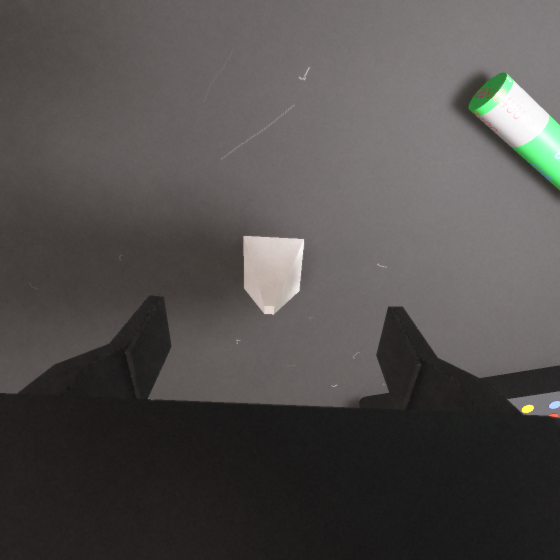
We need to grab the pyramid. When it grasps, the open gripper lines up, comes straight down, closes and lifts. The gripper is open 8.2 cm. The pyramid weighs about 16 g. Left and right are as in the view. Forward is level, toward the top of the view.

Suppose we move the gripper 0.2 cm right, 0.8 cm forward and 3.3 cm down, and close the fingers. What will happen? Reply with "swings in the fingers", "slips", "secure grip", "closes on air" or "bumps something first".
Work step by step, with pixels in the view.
Open fingertips: (191, 266) and (369, 274)
Their height above the table: 2.9 cm
Way in: clear.
The fingers overlap it by 1.6 cm from their tips.
Width at the pads: 1.4 cm
Once gripped, the pads press on it about 15° from head-on.
Weight: about 16 g
Center of mass: (271, 275), 0.4 cm horizontally from the middle of where it's gripped
The pads can hold that.
Answer: secure grip
